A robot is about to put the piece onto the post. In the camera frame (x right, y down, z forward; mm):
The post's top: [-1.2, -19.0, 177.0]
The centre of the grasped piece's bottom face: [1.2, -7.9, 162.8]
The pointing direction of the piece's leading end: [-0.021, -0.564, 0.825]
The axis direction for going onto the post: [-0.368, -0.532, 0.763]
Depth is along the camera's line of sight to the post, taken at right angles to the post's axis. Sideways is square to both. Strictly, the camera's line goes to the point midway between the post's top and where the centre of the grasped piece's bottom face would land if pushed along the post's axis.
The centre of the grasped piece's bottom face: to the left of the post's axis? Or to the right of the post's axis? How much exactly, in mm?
Left, 4 mm

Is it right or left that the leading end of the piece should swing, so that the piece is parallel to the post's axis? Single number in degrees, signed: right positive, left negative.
-17

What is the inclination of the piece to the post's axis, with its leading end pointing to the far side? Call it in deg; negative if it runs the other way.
+12
